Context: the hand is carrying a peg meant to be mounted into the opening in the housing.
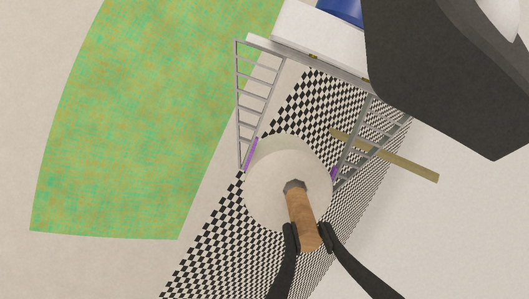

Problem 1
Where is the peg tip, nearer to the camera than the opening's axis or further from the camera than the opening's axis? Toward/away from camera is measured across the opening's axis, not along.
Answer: further
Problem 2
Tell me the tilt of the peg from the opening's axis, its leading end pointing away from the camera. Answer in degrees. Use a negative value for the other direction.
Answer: -8
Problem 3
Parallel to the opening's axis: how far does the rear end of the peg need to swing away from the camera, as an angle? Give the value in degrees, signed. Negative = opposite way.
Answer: -8
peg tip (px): (296, 196)
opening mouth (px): (295, 190)
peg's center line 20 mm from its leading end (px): (301, 215)
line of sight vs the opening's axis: 23°
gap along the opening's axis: 4.7 mm
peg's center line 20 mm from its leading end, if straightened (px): (301, 210)
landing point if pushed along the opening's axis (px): (295, 193)
